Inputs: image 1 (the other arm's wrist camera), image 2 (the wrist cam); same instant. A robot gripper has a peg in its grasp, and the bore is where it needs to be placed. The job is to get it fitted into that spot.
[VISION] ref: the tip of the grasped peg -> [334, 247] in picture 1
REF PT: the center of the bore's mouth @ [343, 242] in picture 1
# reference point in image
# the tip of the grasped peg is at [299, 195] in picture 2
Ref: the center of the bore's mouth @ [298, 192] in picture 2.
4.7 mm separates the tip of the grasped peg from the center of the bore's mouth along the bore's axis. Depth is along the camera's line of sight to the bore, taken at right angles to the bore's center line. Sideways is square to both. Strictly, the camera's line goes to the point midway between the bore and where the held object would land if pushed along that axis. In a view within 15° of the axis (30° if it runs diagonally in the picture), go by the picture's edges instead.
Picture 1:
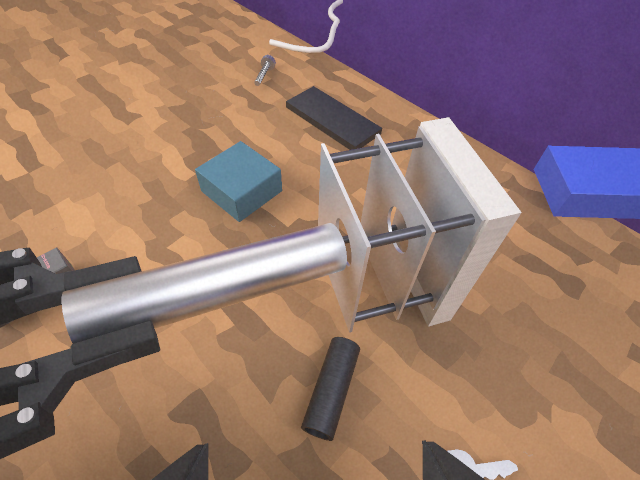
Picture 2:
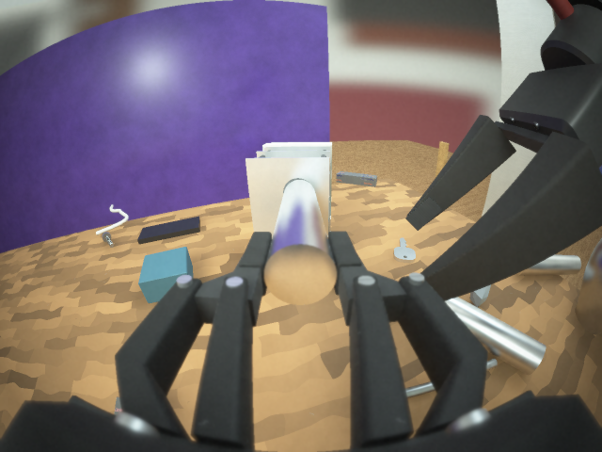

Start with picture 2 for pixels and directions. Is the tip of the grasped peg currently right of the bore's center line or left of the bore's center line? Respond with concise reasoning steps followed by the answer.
Tip at [299, 195], bore at [298, 192]
Gap along the axis ≈ 4.7 mm
Pushed straight in, it lands at [300, 193]
Its miss has a component of 1.8 px right
Scale that way ≈ 1.31 px/mm
Offset = 1.8 / 1.31 = 1.4 mm
Final answer: Right

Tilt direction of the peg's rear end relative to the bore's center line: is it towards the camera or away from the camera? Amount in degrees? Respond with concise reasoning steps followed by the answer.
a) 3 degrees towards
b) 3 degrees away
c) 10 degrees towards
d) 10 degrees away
Tip at [299, 195]
50 mm back along its center line: [299, 216]
If it were straight, that would be at [287, 226]
The difference has a component of 13.1 px towards the camera
At about 1.58 px/mm, that's 13.1 / 1.58 = 8.3 mm
Its rear end leans asin(8.3 / 50) = 10° that way, so its tip points away from the camera
Final answer: c

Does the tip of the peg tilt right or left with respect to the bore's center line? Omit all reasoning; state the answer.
Left
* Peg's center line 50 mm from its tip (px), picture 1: [231, 276]
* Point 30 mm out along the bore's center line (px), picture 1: [282, 256]
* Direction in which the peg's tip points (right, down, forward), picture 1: [0.90, -0.24, 0.36]
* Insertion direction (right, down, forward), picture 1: [0.96, -0.21, 0.19]
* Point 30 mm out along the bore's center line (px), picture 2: [292, 208]
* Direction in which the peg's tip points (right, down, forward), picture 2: [-0.01, -0.34, 0.94]
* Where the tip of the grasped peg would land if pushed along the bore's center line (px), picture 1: [344, 244]
